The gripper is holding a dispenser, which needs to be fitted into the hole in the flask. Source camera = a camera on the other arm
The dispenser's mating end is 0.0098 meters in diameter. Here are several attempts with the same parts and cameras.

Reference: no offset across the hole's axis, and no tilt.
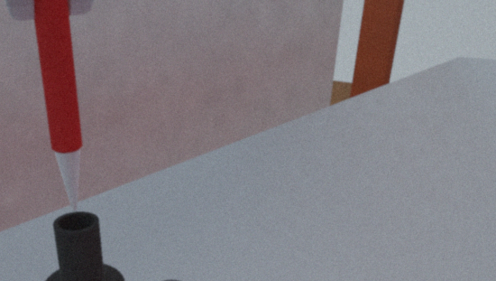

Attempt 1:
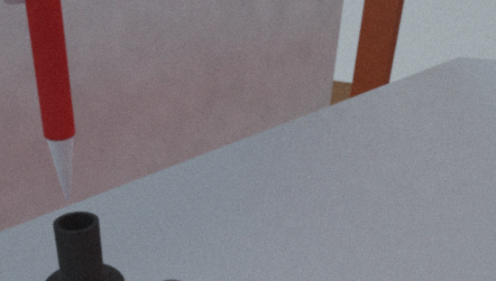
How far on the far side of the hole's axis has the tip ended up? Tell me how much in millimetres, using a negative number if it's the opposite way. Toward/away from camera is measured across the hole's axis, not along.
-0.3
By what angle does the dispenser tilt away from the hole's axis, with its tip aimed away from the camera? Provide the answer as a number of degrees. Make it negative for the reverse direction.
0
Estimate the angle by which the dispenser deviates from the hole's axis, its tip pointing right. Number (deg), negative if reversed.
0
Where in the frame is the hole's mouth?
(76,221)

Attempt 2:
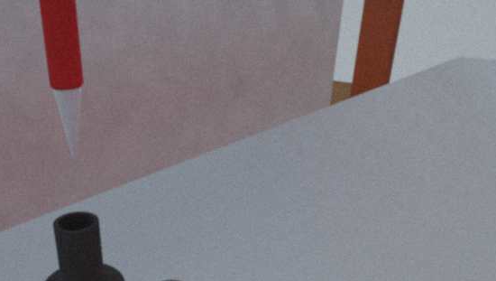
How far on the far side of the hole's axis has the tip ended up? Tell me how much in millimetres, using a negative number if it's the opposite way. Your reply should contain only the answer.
-3.4
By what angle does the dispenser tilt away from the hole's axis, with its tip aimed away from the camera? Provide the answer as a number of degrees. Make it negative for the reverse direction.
0
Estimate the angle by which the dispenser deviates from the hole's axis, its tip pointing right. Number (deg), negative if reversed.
0
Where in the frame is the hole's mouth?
(76,221)

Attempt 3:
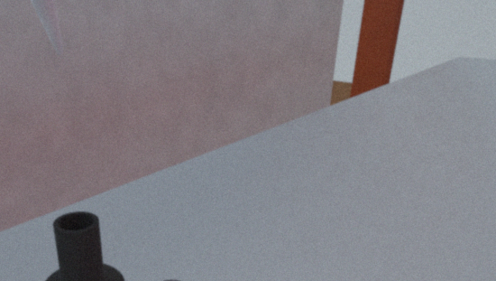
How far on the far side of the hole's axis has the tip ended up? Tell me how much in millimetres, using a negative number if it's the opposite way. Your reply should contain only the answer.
-9.9
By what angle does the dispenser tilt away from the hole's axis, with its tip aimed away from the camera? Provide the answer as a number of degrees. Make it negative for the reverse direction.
-4
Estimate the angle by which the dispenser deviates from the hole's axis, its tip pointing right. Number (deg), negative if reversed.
12
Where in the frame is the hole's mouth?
(76,221)

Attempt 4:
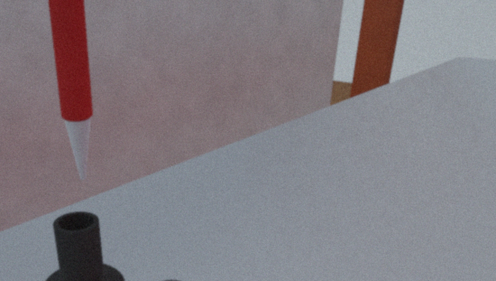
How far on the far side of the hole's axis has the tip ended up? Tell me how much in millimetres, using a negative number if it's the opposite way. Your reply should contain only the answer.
3.4
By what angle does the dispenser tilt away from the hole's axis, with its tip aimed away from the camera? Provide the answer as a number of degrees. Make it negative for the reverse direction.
4
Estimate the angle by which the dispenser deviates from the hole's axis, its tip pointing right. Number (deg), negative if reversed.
-1
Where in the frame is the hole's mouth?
(76,221)

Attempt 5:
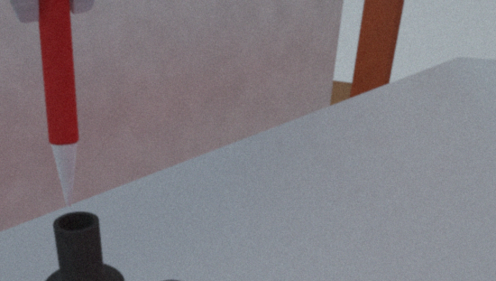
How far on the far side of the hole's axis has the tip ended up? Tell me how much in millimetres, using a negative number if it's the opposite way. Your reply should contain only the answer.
3.6
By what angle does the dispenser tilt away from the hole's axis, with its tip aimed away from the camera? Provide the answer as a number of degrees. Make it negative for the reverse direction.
-10
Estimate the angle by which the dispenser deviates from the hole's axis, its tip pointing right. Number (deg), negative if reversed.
-3
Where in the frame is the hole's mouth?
(76,221)

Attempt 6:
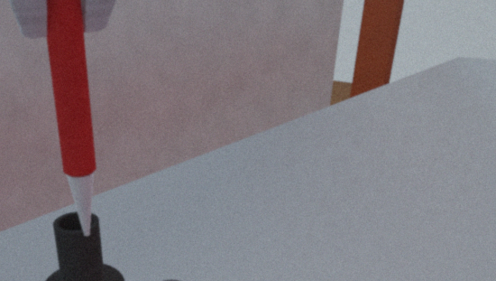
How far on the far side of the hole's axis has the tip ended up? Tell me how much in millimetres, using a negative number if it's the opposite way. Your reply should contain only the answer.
-14.3
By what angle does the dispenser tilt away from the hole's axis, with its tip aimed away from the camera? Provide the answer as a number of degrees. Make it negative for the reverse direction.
0
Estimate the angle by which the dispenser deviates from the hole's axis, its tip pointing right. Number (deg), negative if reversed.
0
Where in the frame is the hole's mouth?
(76,221)

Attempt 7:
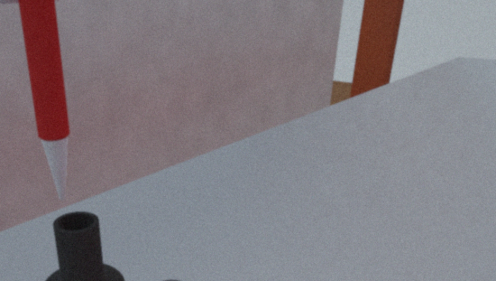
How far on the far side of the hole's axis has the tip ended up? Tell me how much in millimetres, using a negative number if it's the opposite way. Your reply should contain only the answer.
-1.0
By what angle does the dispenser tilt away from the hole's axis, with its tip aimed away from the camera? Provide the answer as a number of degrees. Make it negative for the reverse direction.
0
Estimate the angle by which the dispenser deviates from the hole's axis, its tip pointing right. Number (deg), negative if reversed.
0
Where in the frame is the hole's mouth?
(76,221)
